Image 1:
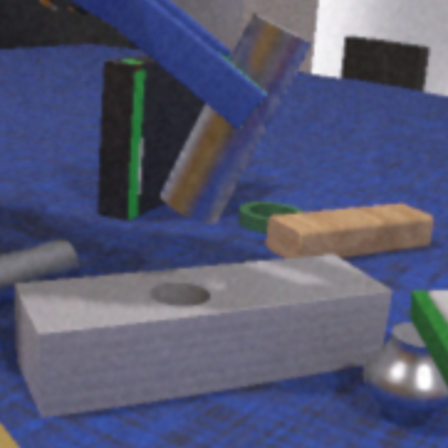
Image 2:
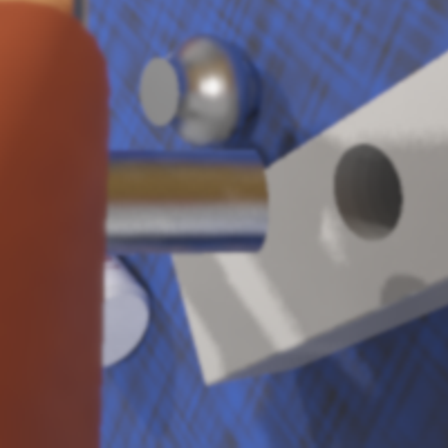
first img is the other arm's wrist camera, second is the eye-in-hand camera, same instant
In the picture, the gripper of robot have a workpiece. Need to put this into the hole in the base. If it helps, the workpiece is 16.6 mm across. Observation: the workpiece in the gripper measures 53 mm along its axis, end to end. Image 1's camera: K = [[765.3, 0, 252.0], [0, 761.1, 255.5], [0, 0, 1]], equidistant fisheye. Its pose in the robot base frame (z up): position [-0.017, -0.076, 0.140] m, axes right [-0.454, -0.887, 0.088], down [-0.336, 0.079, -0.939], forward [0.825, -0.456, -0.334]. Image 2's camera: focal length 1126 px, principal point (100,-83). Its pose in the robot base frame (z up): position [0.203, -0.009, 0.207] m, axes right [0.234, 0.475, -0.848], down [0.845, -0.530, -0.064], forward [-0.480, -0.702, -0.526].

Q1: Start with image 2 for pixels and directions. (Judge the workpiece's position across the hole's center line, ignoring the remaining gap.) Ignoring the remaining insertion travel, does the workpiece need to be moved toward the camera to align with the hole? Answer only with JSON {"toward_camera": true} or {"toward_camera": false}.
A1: {"toward_camera": true}
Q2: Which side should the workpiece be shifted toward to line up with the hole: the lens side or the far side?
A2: the lens side
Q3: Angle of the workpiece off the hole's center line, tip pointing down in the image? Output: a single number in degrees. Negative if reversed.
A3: 4
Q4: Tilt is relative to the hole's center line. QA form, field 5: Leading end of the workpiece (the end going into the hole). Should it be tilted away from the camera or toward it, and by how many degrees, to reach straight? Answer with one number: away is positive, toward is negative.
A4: 22°
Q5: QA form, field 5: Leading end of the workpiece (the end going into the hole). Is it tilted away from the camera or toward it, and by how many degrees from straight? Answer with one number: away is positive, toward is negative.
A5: -22°
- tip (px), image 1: (188,207)
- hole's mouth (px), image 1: (179,294)
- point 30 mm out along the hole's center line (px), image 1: (186,188)
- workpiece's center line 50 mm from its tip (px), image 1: (278,37)
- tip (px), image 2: (253,200)
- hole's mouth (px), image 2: (366,192)
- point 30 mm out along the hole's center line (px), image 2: (233,203)
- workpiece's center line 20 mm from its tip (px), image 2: (134,201)
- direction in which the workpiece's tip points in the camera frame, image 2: [0.99, 0.03, 0.16]
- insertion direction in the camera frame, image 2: [0.85, 0.06, 0.53]
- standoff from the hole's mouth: 25 mm
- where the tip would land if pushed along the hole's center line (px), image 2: (362,191)
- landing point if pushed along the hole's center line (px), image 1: (183,294)
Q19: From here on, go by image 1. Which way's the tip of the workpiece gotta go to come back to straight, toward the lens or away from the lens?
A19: Toward
